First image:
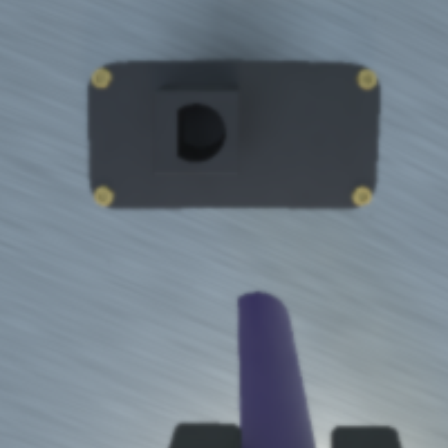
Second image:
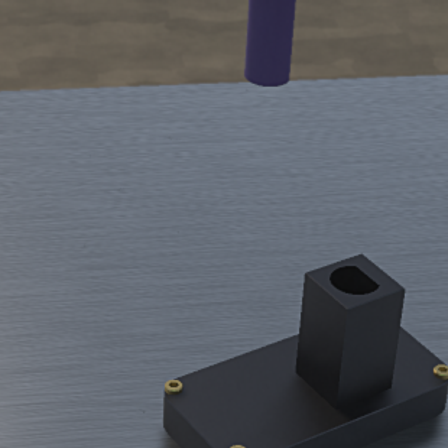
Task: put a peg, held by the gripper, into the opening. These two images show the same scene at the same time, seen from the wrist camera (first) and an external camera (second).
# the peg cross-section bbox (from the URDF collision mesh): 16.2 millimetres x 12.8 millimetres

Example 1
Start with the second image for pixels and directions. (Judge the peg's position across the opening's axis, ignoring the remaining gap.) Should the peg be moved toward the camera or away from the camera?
toward the camera
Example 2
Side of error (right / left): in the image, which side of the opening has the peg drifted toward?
Left
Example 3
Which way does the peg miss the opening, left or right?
left
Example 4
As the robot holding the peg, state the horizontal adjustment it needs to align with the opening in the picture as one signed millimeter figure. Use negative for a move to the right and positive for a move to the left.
-37.7 mm
